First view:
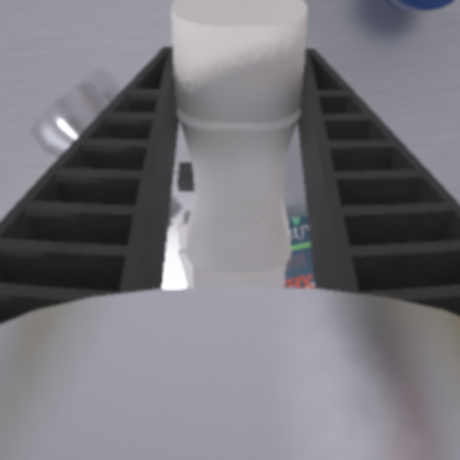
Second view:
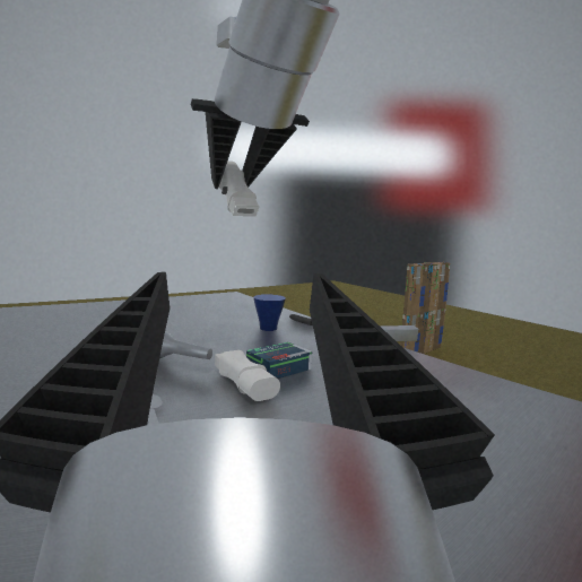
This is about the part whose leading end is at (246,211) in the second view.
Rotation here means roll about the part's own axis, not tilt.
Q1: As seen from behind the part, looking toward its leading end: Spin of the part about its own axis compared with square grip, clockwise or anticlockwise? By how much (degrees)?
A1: 0°
